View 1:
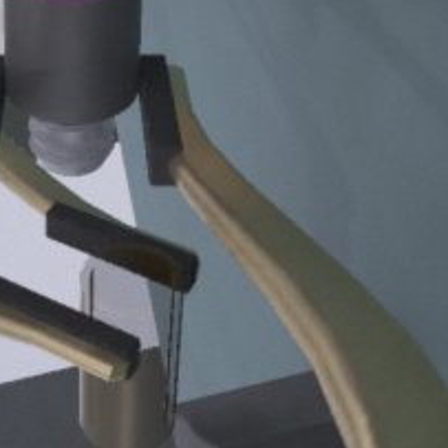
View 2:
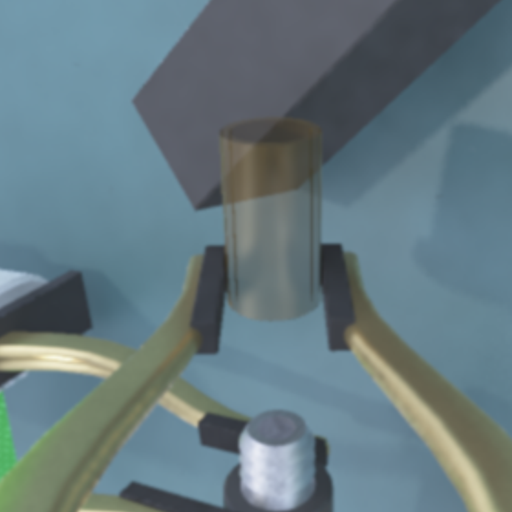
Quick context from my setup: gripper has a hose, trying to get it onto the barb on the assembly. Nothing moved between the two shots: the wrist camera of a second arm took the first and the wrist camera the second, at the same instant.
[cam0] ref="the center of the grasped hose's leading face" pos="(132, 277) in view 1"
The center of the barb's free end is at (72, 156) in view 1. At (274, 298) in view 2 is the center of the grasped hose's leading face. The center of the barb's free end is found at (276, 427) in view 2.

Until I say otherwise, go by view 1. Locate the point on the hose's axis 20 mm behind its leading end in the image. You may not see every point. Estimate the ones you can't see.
(129, 352)
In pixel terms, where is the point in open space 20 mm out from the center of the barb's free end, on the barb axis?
(71, 238)
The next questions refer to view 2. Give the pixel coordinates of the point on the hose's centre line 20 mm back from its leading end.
(272, 213)
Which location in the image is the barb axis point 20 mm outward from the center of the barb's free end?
(274, 345)
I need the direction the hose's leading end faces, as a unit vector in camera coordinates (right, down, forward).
[0.00, 0.93, 0.36]
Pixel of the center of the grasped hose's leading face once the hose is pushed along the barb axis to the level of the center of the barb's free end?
(276, 390)
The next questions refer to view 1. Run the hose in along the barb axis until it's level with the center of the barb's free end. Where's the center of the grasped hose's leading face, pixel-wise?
(136, 179)
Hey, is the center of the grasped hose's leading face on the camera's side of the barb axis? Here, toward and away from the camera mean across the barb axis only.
Yes
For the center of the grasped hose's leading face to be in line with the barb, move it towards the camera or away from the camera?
Away
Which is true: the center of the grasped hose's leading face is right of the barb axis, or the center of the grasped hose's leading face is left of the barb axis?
Right
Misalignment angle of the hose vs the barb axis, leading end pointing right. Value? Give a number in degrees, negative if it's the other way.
0
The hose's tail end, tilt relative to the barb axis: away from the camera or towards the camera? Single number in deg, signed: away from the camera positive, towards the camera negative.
0
